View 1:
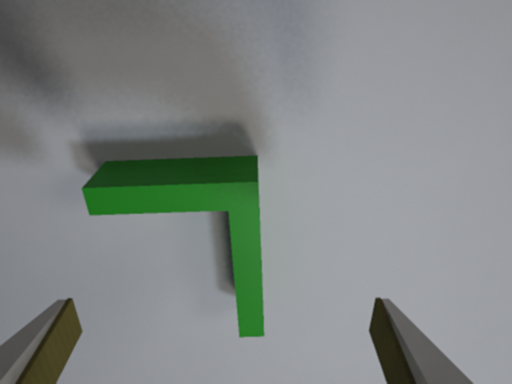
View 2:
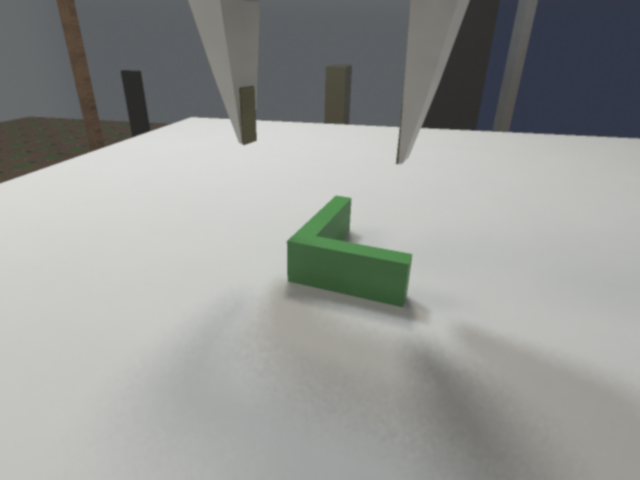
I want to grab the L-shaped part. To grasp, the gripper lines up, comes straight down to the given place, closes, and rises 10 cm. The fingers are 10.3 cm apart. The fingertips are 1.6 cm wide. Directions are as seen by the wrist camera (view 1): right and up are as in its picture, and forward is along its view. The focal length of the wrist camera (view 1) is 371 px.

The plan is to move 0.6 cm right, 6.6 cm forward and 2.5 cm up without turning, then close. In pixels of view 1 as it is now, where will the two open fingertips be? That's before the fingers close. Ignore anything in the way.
(149, 226) and (344, 226)

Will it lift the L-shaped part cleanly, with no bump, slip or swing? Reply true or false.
true

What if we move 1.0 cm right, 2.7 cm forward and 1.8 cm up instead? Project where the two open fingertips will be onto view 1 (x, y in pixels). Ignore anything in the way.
(132, 251) and (375, 251)

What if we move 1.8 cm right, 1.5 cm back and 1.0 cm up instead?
(112, 298) and (442, 297)

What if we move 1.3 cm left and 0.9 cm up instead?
(42, 288) and (335, 288)

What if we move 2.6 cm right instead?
(152, 314) and (445, 313)
